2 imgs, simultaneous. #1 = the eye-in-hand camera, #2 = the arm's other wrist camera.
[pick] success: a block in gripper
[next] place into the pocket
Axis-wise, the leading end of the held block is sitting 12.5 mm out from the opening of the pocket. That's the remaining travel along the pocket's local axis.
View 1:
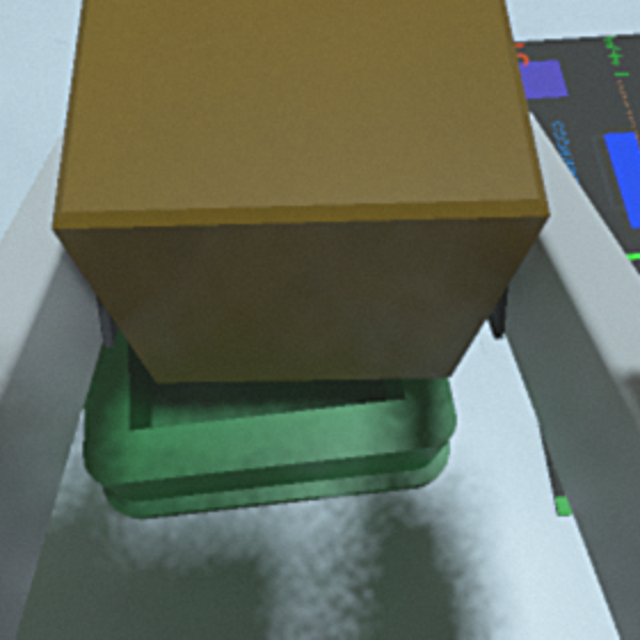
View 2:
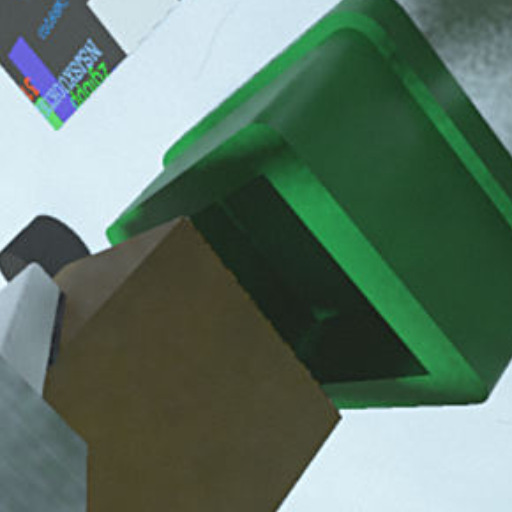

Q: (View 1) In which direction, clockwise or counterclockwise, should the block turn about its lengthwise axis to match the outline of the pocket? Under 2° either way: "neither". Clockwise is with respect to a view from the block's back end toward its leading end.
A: Counterclockwise
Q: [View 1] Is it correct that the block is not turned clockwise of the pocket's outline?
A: No
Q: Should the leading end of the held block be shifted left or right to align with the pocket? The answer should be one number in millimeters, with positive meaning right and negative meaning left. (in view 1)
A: -6.5
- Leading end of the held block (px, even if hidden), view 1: (297, 243)
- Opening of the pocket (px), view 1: (254, 281)
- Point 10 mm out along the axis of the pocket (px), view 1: (249, 256)
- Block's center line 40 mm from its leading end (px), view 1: (292, 78)
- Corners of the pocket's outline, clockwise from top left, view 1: (125, 180), (359, 154), (405, 399), (129, 430)
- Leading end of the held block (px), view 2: (191, 328)
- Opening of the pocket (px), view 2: (264, 303)
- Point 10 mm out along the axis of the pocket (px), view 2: (228, 347)
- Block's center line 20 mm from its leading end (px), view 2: (110, 425)
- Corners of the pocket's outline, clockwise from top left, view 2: (136, 249), (263, 173), (432, 375), (264, 389)
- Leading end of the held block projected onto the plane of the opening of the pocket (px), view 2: (237, 273)
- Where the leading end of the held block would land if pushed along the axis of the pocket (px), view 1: (299, 275)
